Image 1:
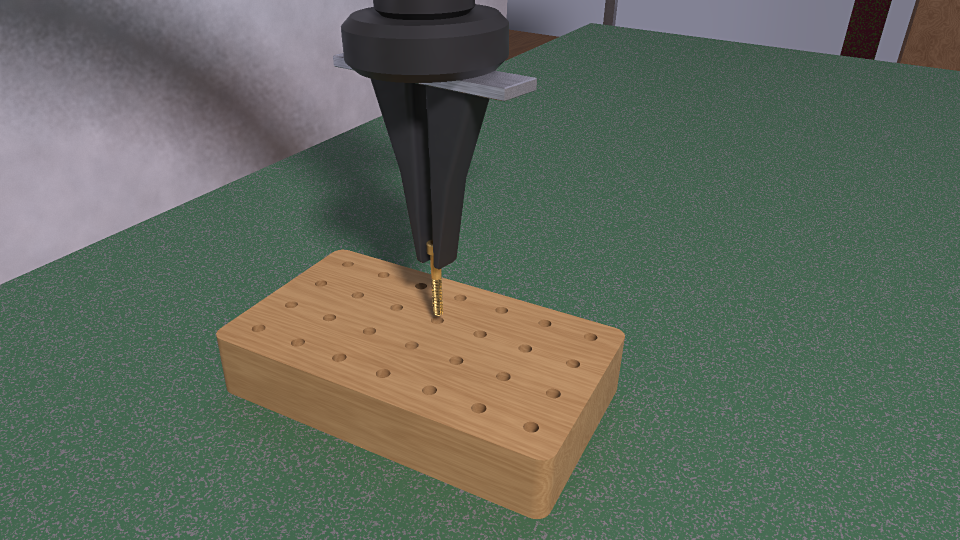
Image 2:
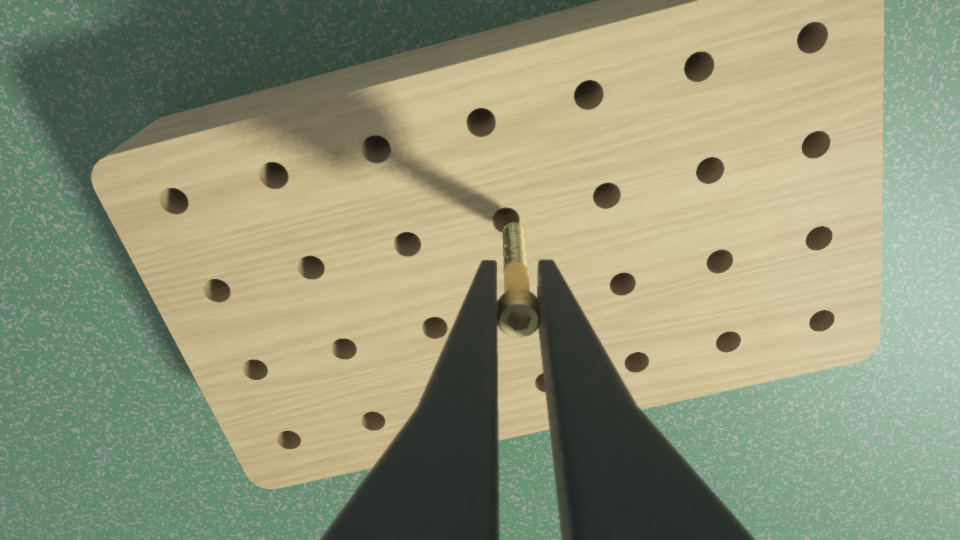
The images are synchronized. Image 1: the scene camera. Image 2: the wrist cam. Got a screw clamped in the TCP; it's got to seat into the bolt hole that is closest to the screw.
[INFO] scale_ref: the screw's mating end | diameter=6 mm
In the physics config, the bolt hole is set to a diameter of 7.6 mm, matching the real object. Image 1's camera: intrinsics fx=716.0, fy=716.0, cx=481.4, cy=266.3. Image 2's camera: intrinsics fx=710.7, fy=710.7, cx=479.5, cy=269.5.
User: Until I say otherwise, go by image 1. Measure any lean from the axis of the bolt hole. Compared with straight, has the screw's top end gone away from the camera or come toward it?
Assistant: Away
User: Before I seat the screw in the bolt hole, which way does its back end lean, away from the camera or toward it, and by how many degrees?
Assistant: Away from the camera, by 1.9 degrees.
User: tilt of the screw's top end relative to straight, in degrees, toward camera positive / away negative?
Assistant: -1.9°
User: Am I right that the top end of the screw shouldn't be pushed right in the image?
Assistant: No
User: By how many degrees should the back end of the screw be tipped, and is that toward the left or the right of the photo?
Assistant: 2.2°, toward the right.
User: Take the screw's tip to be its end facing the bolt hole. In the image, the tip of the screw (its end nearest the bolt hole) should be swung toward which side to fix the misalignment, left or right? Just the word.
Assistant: left
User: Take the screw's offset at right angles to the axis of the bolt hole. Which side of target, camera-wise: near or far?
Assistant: Near.
